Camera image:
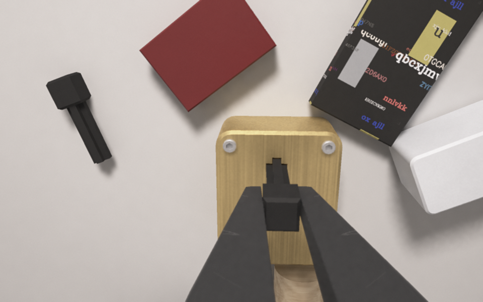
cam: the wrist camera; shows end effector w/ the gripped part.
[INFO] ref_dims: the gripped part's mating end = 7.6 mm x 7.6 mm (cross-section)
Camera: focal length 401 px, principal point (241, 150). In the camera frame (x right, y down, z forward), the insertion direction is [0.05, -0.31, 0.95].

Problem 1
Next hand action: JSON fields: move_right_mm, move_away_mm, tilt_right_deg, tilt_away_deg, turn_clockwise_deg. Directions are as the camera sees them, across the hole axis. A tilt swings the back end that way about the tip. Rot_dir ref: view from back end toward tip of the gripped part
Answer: {"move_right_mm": 0.1, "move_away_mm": 0.2, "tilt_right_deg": 0, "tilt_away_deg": 0, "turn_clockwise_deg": 0}
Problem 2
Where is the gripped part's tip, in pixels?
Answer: (276, 168)
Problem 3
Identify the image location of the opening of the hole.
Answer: (276, 167)
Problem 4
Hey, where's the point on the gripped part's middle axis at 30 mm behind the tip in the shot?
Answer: (280, 203)
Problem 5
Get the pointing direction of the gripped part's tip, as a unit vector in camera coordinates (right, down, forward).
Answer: [0.04, -0.31, 0.95]
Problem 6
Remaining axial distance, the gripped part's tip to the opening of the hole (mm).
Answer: 1.2 mm
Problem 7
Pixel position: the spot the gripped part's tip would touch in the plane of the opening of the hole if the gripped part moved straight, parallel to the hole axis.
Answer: (276, 167)
